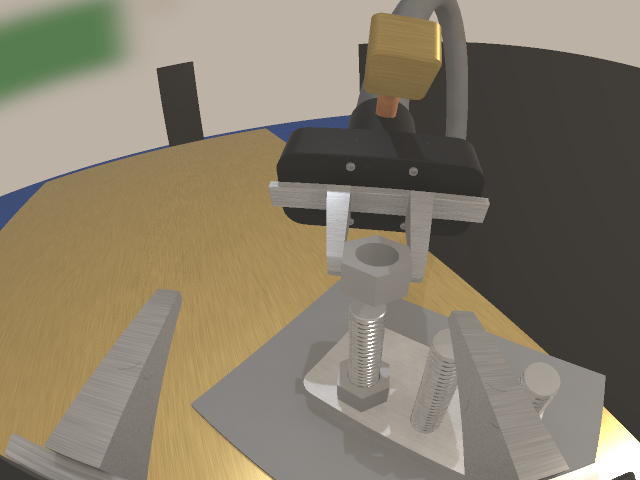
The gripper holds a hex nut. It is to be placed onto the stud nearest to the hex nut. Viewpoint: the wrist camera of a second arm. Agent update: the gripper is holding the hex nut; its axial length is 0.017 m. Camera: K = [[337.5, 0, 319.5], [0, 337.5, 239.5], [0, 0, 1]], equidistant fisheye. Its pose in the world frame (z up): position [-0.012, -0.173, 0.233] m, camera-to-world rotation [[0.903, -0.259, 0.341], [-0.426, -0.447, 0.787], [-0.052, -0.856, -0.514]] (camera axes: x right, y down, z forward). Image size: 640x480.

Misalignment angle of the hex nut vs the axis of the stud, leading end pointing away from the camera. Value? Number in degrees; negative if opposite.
-1
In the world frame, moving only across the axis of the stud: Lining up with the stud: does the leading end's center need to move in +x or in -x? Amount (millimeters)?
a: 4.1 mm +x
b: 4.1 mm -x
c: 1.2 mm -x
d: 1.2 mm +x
b
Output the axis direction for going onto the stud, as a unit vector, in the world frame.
[0.00, 0.00, -1.00]
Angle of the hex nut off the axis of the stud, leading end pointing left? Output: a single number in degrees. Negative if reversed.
3
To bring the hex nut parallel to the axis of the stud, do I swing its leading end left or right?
Right
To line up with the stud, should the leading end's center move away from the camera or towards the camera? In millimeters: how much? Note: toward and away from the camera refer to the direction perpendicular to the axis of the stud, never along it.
3.7 mm towards
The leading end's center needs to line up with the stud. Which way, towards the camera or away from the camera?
Towards
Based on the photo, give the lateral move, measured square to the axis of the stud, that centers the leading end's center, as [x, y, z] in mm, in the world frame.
[-4.1, -1.7, 0.0]
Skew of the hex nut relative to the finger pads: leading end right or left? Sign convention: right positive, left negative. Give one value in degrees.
0
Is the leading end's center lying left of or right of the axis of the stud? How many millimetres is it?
2.4 mm right
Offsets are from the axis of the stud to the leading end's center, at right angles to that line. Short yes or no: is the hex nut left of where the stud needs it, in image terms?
No
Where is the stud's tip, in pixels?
(368, 306)
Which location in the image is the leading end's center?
(374, 283)
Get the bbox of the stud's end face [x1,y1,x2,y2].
[350, 295, 385, 319]
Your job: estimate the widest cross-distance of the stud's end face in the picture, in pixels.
35
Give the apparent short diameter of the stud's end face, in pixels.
24
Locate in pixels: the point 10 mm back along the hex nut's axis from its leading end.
(375, 266)
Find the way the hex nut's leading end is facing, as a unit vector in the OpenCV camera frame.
[0.00, 0.86, 0.50]
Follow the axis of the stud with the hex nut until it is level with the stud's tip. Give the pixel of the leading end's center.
(372, 302)
